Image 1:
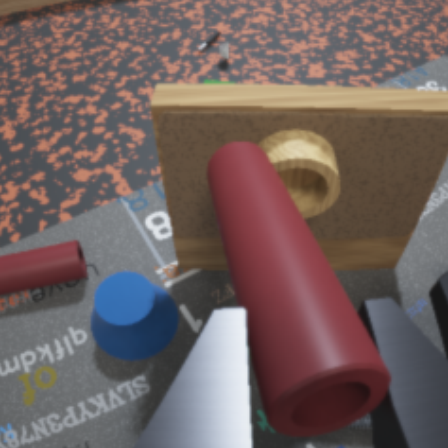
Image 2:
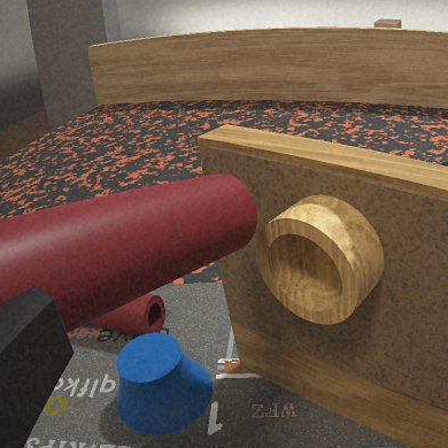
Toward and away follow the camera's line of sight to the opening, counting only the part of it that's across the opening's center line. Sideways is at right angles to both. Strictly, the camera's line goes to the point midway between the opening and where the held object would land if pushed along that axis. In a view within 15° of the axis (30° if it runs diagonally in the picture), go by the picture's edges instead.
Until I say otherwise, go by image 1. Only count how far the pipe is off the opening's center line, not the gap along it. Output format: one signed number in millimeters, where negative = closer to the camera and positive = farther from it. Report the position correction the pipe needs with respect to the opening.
22.4

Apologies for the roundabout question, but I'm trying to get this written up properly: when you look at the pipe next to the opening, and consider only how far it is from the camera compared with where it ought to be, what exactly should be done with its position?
Move it farther from the camera

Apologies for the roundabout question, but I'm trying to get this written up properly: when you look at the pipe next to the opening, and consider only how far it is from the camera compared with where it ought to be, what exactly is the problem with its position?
It's too close to the camera

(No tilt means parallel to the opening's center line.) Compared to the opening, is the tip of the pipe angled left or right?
Left.

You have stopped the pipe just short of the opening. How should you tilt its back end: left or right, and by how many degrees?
Left, 12.5°

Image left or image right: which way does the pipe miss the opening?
Image left

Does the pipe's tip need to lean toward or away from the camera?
It needs to lean toward the camera.

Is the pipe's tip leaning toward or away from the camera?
It's leaning away from the camera.
